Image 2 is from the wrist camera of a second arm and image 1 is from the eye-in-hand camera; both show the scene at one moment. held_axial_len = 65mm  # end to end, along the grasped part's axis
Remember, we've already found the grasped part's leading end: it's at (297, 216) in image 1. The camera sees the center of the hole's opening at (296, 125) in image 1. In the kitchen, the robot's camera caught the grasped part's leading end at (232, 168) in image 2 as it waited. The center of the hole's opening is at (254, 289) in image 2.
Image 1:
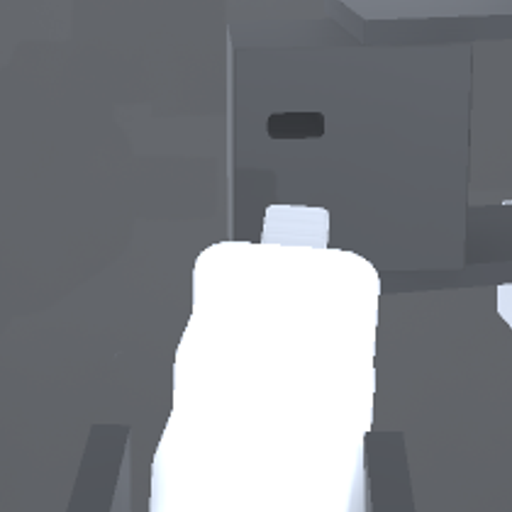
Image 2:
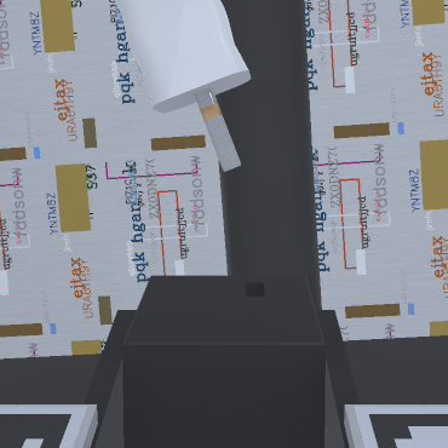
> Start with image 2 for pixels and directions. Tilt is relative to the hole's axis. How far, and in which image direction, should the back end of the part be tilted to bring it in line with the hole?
21° to the right

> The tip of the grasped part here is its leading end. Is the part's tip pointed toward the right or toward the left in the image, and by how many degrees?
Toward the right, 21°

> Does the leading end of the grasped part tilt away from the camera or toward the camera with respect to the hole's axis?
toward

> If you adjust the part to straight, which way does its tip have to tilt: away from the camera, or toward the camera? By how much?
Away from the camera, 10 degrees

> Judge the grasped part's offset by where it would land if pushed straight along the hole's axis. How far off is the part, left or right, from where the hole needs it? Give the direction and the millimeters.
3.8 mm left

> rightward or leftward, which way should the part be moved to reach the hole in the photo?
rightward

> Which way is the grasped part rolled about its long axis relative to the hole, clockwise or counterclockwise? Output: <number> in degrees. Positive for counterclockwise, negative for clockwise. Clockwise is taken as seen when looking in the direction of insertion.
-1

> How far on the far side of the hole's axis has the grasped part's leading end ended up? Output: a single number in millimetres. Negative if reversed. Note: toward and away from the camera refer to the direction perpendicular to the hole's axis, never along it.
1.7

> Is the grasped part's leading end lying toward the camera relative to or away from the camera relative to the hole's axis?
away

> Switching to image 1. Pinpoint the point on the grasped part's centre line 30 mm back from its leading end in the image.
(268, 448)

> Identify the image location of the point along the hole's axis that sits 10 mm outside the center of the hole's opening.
(304, 150)

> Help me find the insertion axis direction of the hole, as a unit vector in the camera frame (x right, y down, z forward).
[-0.07, -0.21, 0.98]

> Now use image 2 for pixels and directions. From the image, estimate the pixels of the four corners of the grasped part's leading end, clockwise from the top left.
(223, 171), (239, 165), (241, 165), (226, 171)

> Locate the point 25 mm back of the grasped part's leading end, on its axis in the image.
(181, 34)

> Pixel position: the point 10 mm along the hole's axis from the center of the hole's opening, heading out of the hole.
(254, 232)

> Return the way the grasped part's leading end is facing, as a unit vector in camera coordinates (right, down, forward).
[0.36, 0.93, -0.09]

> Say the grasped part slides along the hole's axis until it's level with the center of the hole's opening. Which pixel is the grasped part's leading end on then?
(232, 286)

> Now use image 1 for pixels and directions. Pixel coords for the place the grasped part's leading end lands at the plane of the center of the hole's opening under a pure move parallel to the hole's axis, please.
(281, 156)
